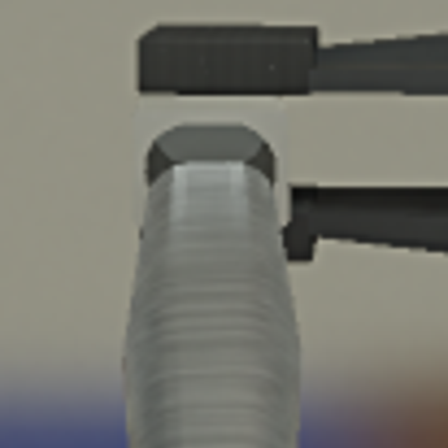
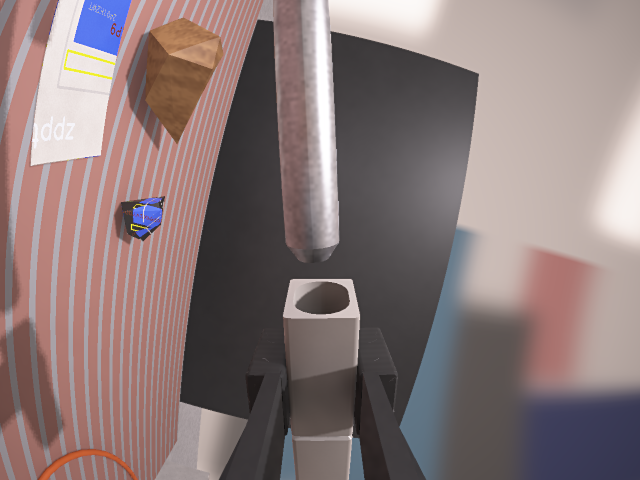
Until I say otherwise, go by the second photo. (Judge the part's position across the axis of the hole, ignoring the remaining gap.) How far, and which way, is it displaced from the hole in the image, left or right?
1.7 mm left
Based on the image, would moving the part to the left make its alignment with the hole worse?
Yes
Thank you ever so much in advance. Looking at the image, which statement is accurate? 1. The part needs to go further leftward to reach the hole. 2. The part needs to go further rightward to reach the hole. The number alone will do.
2
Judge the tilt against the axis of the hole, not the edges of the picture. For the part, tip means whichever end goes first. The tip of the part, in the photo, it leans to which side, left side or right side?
right
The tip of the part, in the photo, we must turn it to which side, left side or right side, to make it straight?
left
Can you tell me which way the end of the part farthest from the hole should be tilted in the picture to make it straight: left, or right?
Right
